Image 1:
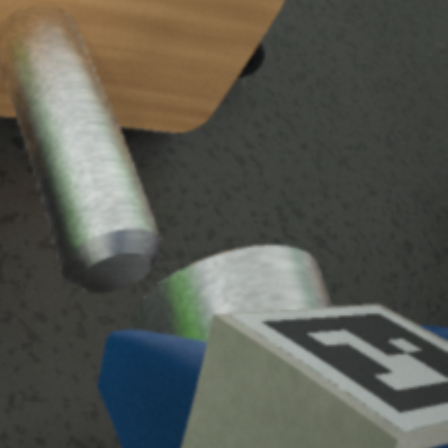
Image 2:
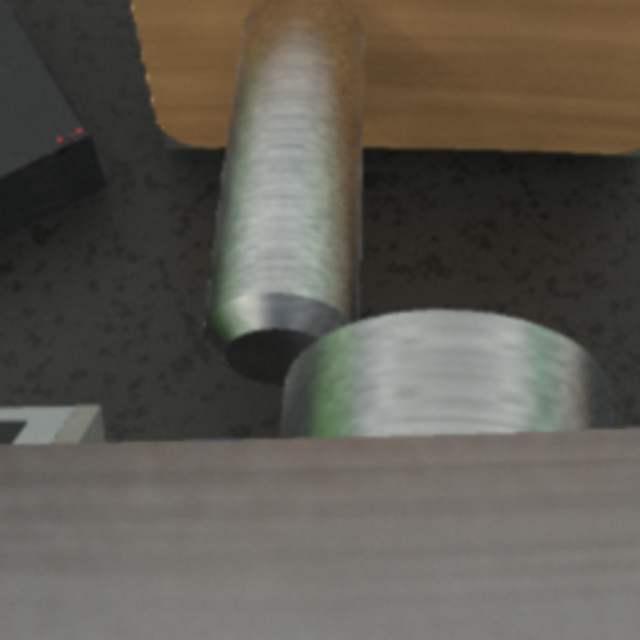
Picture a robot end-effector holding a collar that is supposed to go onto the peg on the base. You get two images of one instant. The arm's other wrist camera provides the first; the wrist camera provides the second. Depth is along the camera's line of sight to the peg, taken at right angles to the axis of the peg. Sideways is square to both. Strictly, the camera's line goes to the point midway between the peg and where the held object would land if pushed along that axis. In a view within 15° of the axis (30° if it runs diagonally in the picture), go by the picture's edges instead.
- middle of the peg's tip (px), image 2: (279, 358)
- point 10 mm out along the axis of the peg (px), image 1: (136, 348)
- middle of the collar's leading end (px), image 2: (447, 399)
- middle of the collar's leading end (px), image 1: (225, 301)
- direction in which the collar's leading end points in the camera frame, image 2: [0.07, -0.86, 0.50]
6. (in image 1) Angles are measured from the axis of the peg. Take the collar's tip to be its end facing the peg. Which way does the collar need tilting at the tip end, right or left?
Left
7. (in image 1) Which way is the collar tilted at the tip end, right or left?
Right
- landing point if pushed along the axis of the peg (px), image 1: (213, 264)
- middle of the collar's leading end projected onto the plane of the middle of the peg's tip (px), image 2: (445, 342)
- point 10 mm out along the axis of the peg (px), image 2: (272, 466)
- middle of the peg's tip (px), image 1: (116, 273)
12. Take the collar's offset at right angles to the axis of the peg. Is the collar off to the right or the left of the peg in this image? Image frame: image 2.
The right
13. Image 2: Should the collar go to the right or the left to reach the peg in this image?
The left
